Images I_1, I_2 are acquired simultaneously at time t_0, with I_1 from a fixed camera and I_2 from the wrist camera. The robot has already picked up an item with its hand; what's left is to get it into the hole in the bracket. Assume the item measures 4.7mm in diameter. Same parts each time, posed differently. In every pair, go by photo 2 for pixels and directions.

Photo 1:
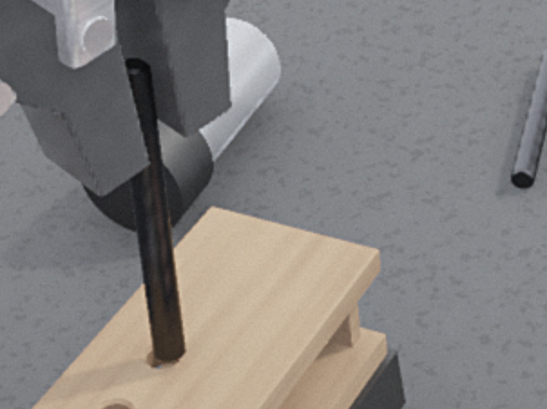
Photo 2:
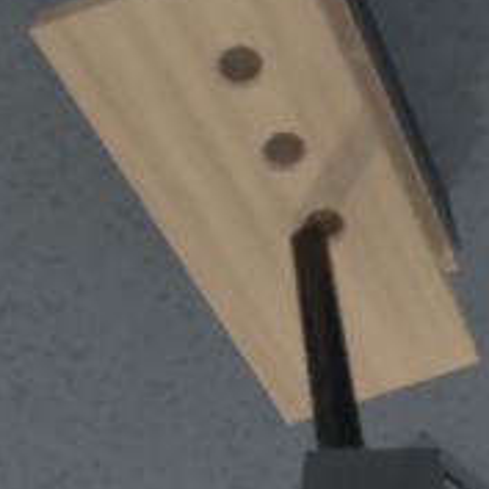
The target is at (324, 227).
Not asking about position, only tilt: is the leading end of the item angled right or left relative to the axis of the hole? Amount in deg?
left, 5°
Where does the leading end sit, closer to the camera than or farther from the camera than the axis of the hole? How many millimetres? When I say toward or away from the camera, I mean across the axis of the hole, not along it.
0 mm

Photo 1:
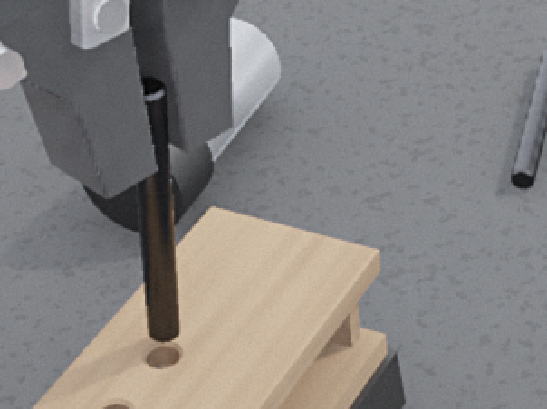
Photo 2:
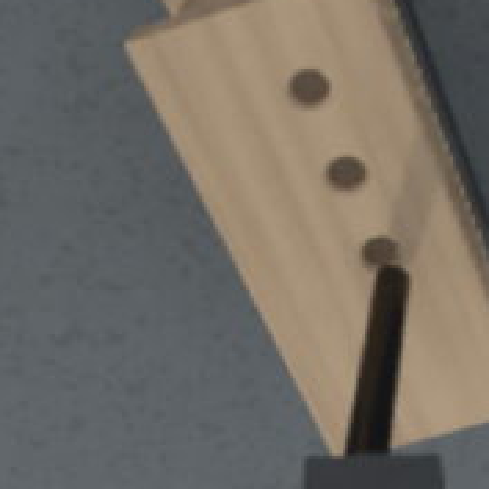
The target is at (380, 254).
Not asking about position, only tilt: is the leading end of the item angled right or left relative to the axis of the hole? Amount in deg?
right, 8°
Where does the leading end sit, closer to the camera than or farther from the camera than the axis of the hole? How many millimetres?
farther, 2 mm

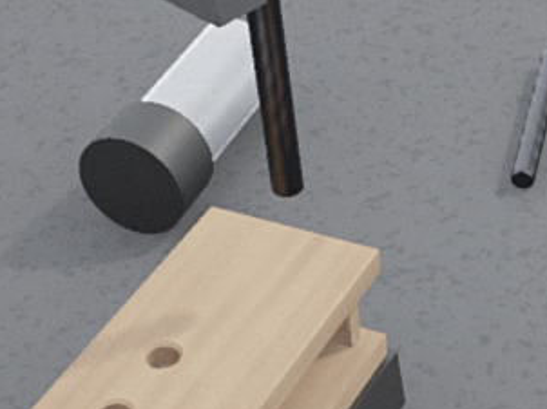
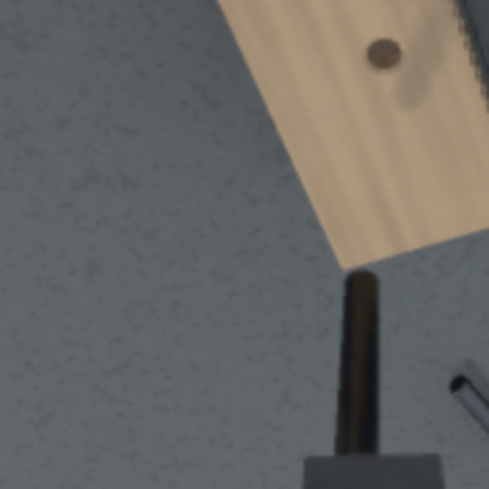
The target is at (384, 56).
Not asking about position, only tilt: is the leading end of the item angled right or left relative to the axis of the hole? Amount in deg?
right, 1°
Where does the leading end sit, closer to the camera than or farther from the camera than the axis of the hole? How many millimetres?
farther, 24 mm

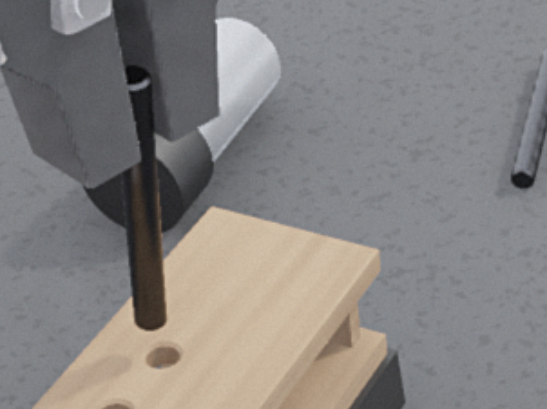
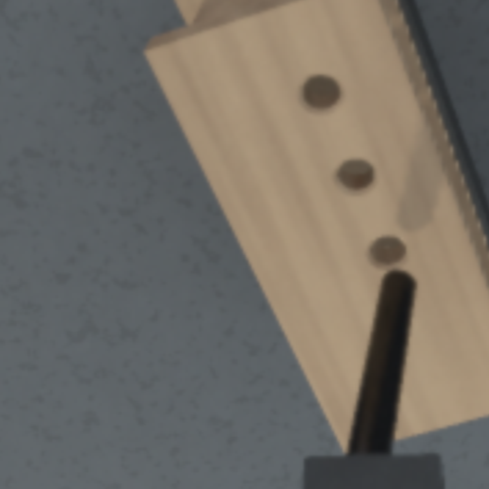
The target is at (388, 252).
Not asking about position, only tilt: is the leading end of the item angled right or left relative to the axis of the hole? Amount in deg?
right, 9°
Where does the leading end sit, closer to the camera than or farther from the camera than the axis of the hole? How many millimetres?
0 mm

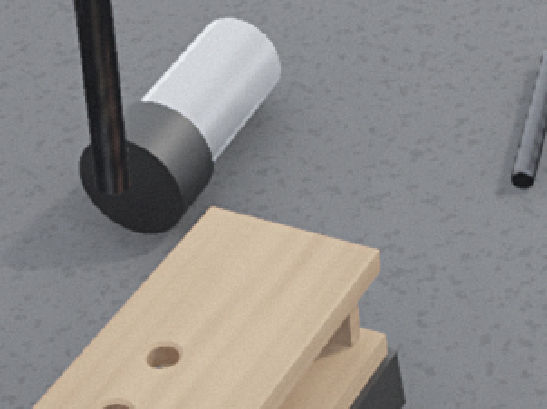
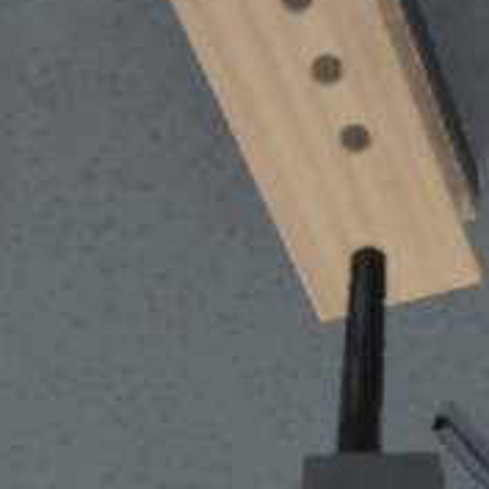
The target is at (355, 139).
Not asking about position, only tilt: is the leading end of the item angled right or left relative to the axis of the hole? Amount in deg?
left, 1°
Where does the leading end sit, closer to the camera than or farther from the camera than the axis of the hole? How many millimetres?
closer, 1 mm
